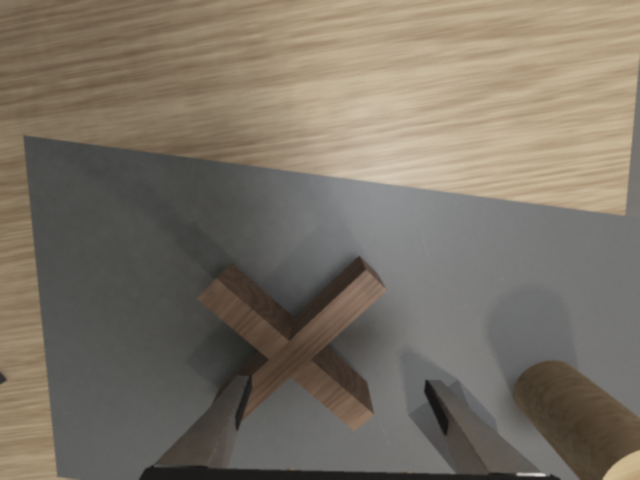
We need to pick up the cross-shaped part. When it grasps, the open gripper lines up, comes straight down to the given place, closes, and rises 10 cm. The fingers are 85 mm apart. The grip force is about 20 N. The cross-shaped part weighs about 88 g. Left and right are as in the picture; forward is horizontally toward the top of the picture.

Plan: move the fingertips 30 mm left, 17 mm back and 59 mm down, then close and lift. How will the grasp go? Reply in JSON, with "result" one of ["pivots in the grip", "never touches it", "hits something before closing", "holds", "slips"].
{"result": "holds"}

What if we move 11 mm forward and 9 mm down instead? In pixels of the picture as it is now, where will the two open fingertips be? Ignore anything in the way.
[255, 351] and [419, 355]

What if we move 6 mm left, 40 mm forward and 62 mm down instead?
[262, 266] and [387, 268]
